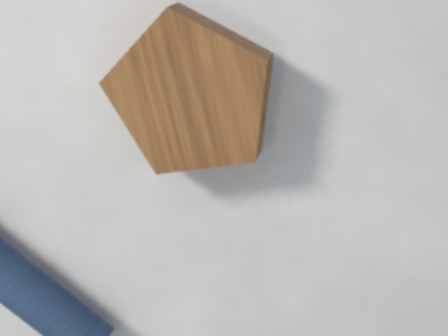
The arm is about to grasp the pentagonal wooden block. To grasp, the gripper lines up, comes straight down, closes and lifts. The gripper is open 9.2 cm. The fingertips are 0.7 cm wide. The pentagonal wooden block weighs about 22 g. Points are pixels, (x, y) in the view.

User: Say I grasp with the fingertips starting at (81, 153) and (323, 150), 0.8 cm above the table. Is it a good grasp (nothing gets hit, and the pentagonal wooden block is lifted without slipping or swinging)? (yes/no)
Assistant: yes
